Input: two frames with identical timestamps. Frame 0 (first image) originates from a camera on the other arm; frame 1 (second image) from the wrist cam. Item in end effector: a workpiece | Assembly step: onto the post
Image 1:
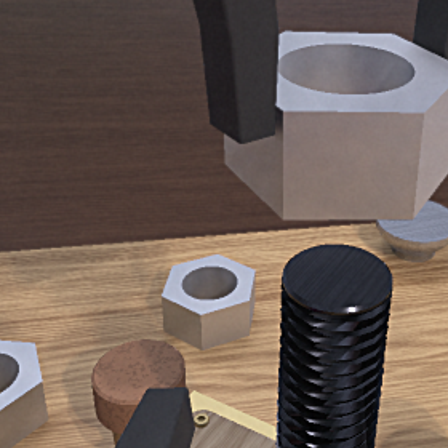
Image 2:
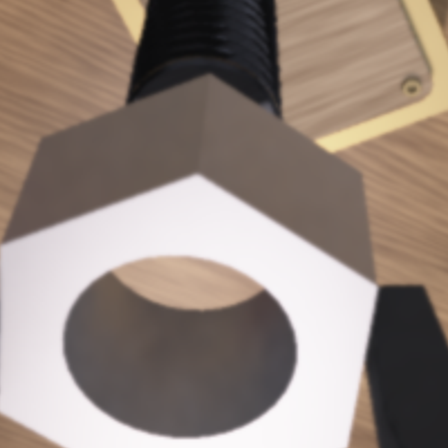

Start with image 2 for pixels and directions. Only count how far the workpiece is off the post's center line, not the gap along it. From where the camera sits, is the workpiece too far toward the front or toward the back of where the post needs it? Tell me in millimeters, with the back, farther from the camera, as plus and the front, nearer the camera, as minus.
-1.4 mm
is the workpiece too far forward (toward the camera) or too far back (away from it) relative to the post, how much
too far forward, 1.4 mm
